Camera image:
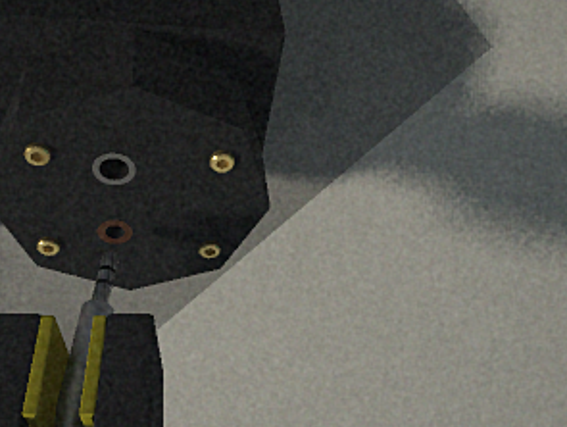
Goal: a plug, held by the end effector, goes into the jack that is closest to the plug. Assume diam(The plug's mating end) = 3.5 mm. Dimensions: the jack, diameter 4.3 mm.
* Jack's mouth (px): (114, 232)
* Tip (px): (111, 254)
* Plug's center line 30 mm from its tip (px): (80, 379)
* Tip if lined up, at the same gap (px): (113, 260)
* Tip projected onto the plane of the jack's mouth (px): (112, 226)

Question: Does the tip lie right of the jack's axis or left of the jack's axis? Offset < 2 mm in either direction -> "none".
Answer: none

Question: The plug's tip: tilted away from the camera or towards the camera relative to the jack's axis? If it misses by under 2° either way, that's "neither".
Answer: Towards

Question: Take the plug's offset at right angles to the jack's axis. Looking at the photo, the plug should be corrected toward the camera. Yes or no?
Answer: No
